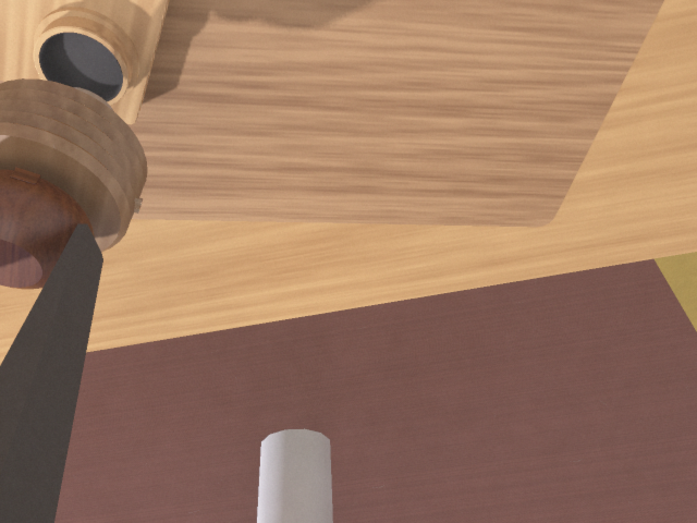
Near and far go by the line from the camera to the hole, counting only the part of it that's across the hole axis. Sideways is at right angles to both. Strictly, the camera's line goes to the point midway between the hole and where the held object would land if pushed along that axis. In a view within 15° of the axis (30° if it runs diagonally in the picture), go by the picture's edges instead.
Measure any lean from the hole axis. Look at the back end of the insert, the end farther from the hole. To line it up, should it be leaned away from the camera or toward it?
Toward it
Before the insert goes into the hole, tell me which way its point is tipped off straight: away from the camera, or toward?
Toward
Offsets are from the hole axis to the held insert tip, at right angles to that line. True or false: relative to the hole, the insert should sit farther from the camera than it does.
False
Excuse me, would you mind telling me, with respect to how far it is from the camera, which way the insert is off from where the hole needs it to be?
Too far from the camera
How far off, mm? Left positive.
-6.8 mm
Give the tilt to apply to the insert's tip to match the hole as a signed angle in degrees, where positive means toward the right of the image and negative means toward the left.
-3°
